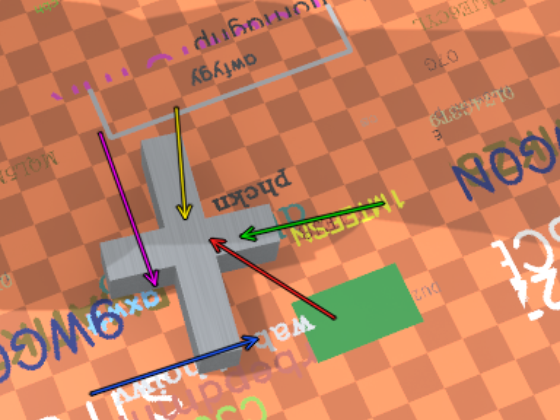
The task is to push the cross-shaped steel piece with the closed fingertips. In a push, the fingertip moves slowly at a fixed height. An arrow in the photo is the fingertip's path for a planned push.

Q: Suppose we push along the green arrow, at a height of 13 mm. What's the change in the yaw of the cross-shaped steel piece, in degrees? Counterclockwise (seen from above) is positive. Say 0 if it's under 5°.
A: 0
